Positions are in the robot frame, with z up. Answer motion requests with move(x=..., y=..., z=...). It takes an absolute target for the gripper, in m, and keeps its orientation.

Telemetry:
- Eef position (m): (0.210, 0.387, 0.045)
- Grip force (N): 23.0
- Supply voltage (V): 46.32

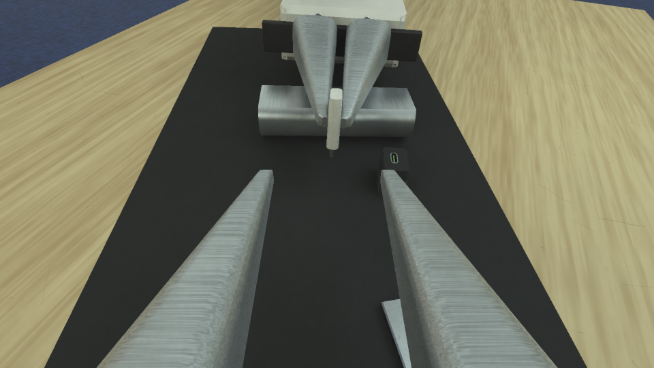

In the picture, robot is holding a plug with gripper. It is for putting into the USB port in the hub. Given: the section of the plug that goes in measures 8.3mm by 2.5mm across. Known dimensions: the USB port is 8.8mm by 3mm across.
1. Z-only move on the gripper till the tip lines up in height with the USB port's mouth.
move(x=0.210, y=0.387, z=0.043)
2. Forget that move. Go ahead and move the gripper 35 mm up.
move(x=0.210, y=0.387, z=0.080)
